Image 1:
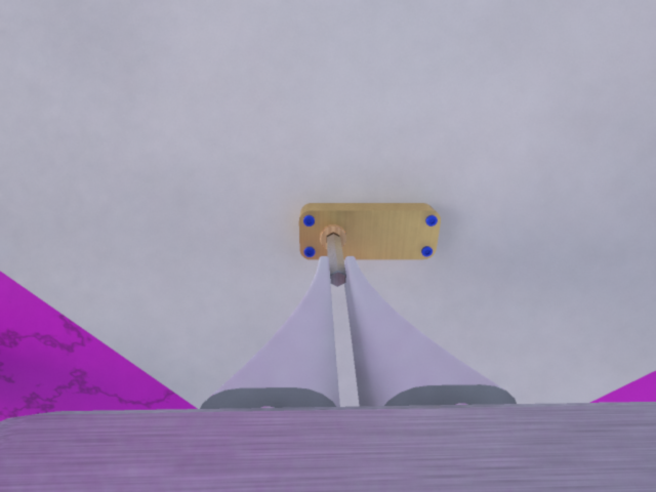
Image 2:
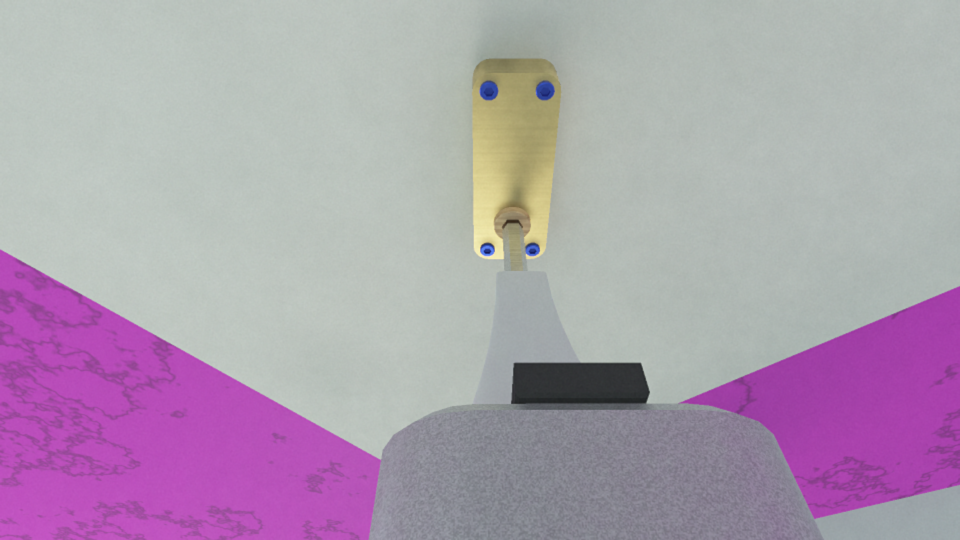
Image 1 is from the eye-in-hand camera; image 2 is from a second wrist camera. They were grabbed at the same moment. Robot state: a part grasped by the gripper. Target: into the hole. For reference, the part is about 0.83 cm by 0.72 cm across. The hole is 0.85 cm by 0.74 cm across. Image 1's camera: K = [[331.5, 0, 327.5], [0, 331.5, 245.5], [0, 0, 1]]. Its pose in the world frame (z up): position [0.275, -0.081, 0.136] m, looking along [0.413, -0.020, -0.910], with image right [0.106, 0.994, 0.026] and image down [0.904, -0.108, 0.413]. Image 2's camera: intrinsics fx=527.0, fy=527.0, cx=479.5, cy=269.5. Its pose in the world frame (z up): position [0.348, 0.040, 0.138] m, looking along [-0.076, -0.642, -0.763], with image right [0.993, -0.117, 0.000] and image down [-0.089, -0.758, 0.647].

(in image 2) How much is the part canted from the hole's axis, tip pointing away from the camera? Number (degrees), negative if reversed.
0

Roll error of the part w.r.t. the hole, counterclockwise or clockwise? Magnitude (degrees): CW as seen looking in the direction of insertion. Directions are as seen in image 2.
0°
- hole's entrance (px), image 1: [333, 239]
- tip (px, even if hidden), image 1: [333, 240]
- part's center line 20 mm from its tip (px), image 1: [335, 257]
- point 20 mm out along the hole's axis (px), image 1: [335, 255]
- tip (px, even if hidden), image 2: [512, 230]
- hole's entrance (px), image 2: [512, 227]
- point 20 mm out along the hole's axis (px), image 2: [514, 259]
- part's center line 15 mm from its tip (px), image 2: [514, 254]
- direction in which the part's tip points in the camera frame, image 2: [0.00, -0.64, 0.77]
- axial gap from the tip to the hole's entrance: 2 mm
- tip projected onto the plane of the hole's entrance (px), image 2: [512, 227]
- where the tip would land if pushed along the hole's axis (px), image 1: [333, 239]
